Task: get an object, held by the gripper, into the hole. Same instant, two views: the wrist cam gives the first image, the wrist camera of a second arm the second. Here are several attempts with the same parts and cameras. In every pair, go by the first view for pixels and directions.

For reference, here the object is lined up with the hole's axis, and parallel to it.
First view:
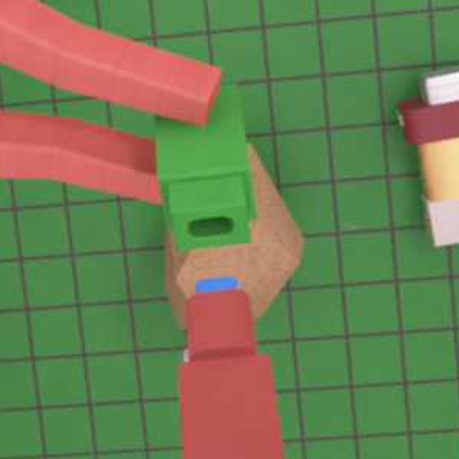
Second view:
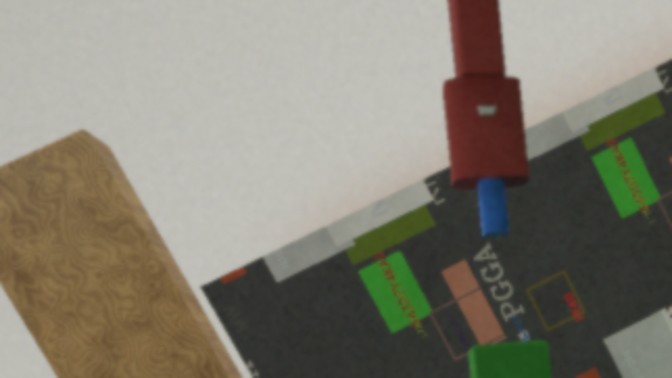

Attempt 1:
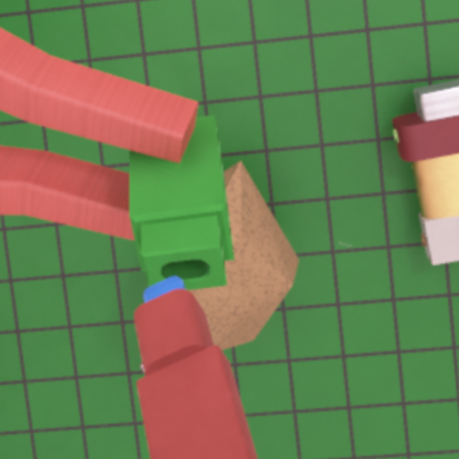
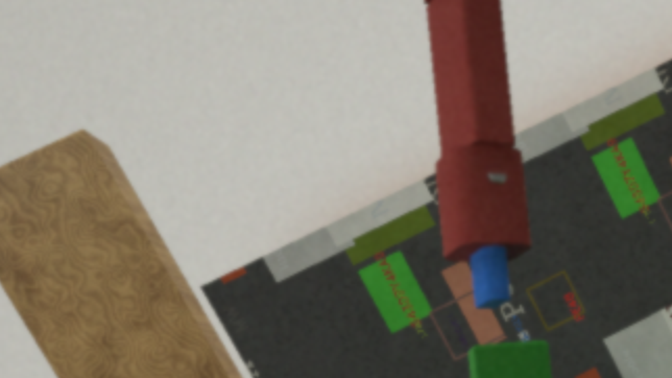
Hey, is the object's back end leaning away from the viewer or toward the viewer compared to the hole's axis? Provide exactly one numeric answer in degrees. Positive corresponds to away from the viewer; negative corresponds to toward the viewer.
-0.3

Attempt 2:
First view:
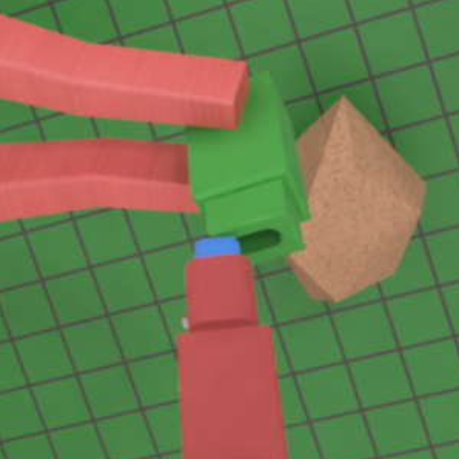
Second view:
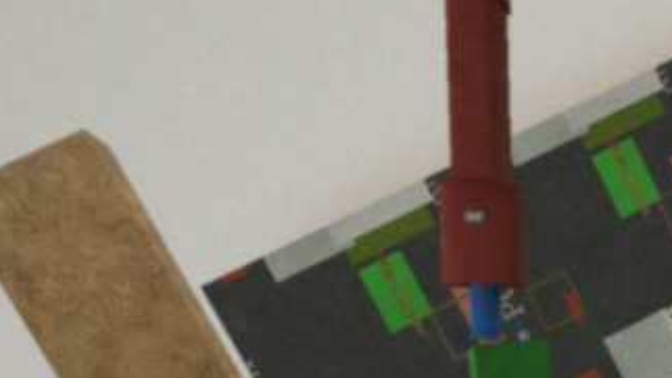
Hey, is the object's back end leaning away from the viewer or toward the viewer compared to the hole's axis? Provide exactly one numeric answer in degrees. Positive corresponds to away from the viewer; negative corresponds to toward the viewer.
4.3

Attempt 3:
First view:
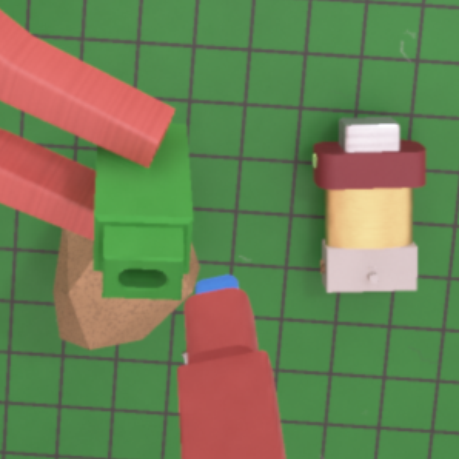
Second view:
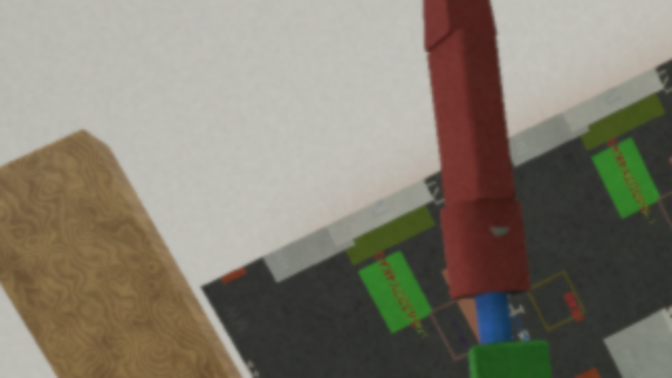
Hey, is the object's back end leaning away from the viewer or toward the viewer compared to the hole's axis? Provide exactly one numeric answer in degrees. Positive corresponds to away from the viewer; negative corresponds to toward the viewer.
-1.1

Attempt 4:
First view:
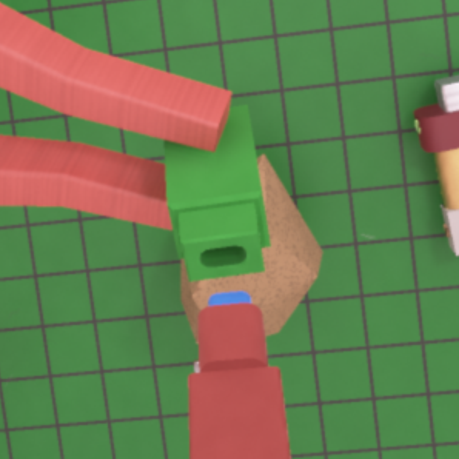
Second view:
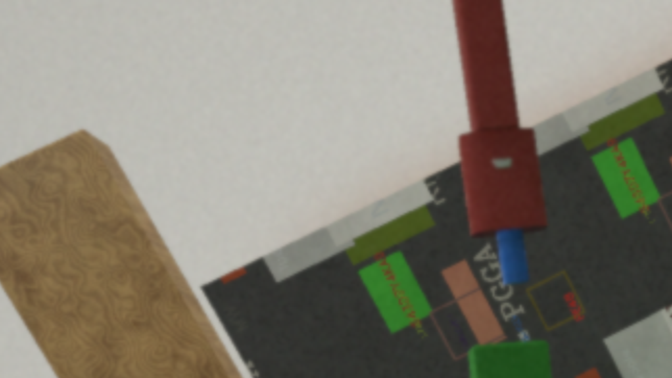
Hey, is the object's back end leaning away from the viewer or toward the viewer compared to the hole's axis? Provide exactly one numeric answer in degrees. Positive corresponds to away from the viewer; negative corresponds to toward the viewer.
-2.5
